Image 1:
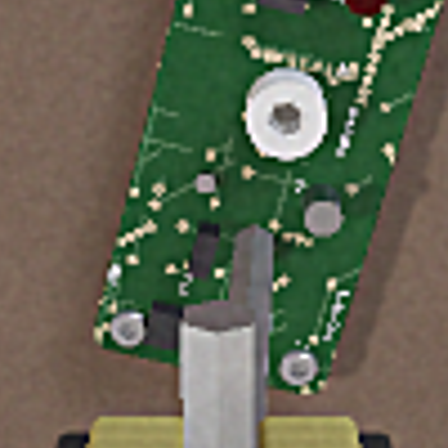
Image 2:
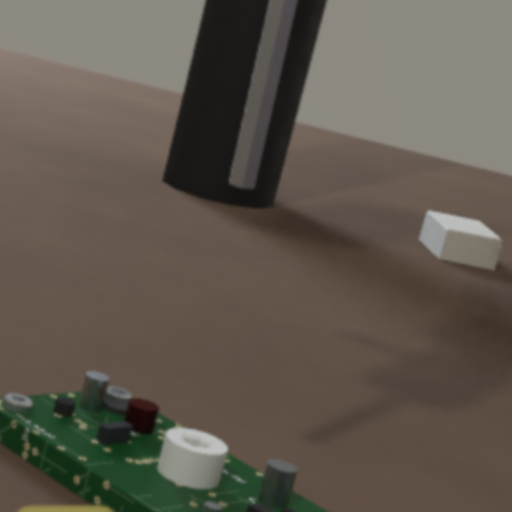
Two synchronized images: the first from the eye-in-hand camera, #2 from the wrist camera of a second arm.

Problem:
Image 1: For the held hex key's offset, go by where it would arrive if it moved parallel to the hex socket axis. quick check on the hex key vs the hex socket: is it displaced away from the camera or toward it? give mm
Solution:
toward the camera, 2.1 mm
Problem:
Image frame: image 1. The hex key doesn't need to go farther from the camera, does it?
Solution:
Yes, it does.
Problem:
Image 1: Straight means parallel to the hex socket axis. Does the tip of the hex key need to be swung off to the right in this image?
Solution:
No.
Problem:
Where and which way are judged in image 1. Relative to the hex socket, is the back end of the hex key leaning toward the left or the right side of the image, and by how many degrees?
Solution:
Toward the left side, 2 degrees
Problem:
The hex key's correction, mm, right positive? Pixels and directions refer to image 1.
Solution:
5.4 mm
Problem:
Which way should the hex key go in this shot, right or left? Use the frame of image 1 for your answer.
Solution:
It should go right.
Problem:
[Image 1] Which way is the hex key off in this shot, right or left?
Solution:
It's off to the left.
